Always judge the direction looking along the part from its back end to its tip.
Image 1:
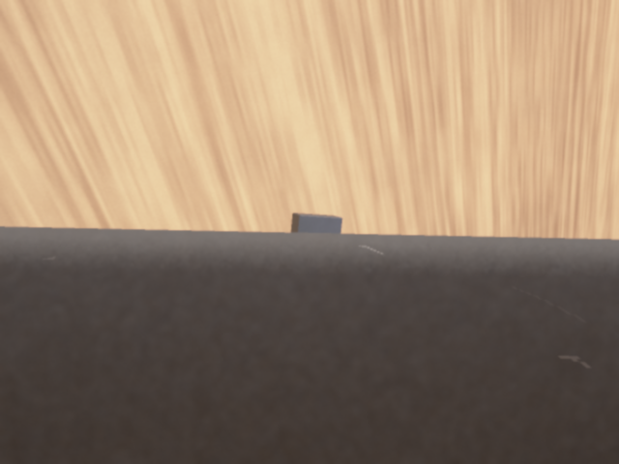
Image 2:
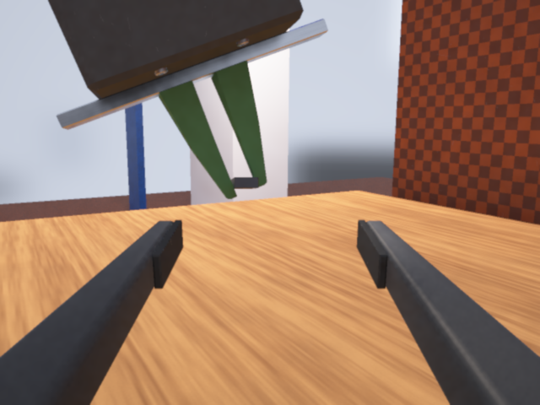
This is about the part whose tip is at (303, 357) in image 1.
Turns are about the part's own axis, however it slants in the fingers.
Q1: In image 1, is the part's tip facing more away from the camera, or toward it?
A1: Away
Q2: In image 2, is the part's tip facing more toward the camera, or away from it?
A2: Toward
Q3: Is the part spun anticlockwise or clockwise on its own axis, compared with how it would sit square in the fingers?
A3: Anticlockwise
